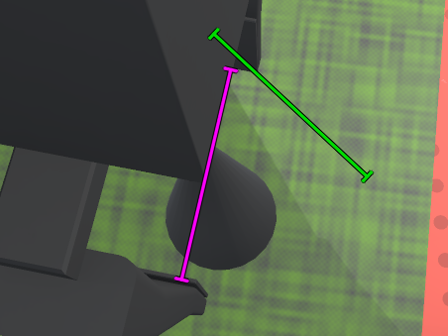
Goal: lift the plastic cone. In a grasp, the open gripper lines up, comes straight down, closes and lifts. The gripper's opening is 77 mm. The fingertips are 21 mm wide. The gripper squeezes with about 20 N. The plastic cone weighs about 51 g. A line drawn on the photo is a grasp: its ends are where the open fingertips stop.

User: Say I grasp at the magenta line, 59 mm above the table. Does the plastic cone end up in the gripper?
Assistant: Yes
